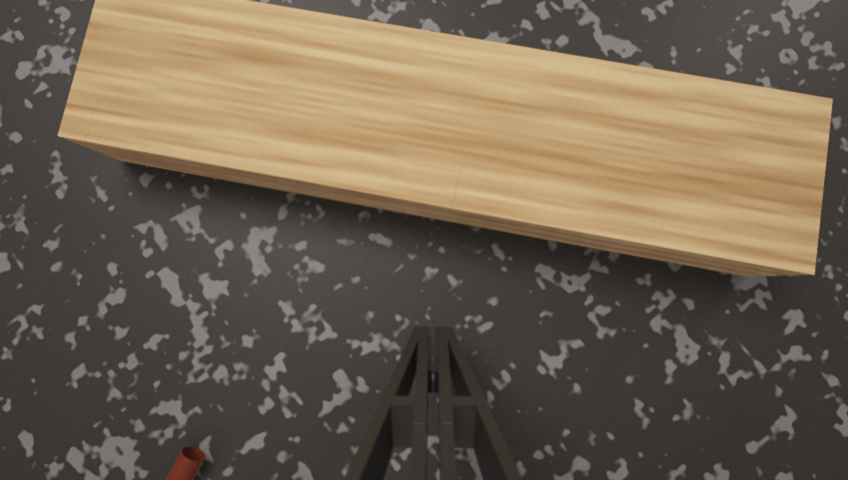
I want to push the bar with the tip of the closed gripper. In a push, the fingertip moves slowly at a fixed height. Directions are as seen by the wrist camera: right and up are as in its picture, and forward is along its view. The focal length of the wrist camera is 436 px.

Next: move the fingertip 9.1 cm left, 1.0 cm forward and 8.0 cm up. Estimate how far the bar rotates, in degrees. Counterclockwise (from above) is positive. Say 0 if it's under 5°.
-14

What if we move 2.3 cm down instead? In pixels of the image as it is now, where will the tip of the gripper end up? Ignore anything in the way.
(433, 430)

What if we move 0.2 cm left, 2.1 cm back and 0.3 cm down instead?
(423, 374)

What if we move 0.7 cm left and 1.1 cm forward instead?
(406, 328)
